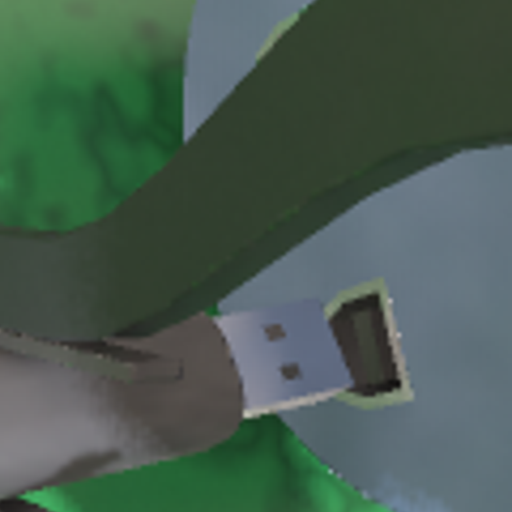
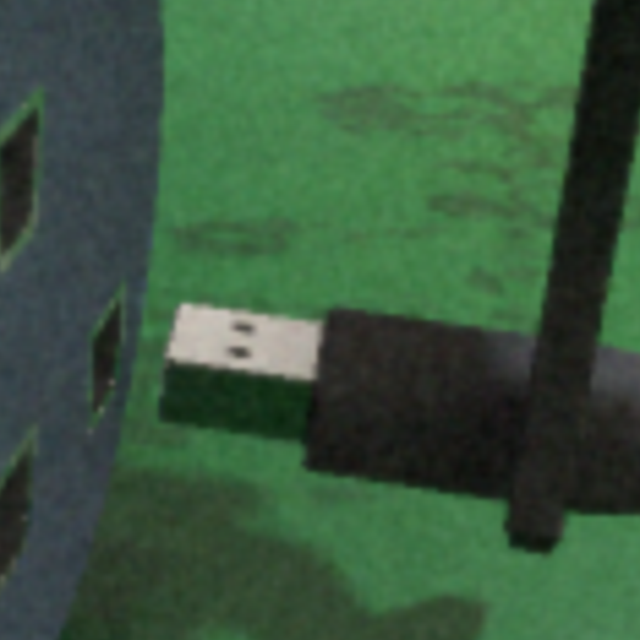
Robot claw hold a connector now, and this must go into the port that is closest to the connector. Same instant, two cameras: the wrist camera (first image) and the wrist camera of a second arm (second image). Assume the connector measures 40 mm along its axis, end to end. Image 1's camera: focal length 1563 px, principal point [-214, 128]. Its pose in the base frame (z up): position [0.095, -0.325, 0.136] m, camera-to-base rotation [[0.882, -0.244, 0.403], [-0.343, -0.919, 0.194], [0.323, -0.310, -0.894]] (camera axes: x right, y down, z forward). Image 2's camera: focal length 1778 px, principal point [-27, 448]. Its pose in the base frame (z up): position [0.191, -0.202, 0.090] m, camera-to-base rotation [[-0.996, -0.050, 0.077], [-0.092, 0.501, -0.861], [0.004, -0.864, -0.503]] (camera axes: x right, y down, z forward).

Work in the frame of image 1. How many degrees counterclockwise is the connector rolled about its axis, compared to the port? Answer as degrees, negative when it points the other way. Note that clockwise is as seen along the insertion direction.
+8
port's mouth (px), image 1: [360, 348]
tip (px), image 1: [315, 353]
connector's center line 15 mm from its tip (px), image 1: [168, 385]
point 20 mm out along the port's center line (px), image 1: [169, 365]
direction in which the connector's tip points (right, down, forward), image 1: [0.93, -0.13, 0.33]
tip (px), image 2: [166, 366]
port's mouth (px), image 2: [105, 359]
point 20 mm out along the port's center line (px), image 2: [349, 396]
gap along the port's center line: 5.1 mm
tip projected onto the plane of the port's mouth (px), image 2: [105, 356]
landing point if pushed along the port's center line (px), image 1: [362, 348]
